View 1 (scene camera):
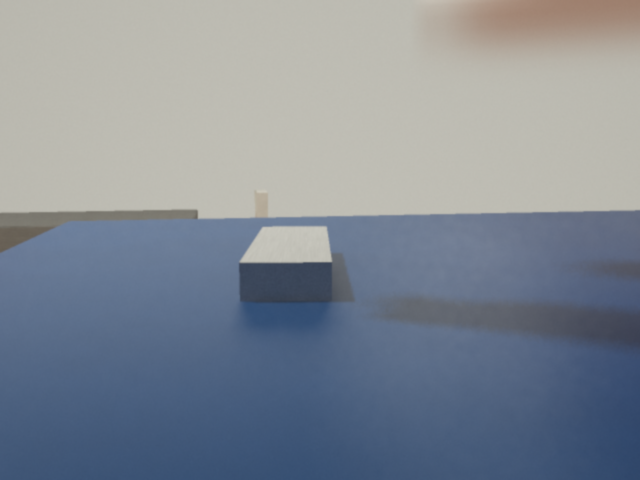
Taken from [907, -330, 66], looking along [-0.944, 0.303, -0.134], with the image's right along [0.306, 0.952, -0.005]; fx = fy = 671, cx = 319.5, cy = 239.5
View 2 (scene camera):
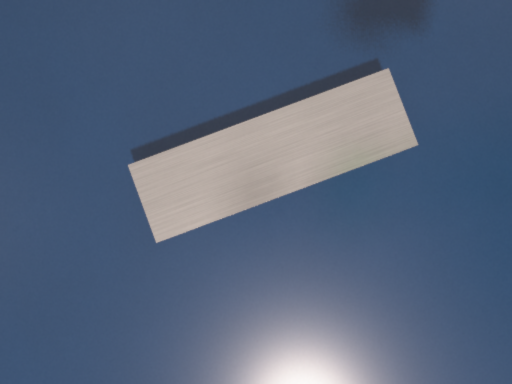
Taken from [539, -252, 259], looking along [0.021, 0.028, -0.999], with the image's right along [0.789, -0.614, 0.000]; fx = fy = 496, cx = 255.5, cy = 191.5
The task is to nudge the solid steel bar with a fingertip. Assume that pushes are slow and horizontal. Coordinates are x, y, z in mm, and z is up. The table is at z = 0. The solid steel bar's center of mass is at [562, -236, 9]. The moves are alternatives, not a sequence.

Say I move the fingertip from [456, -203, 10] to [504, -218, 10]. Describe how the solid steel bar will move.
It slides along with almost no turn.

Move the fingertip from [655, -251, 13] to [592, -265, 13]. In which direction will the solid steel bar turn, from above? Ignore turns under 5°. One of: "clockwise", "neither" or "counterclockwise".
clockwise

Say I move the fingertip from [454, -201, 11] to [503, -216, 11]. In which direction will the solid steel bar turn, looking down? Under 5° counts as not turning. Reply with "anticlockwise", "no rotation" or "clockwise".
no rotation

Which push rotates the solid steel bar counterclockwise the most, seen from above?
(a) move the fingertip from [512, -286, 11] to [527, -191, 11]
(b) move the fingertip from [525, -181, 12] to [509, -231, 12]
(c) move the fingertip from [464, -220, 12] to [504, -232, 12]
(b)
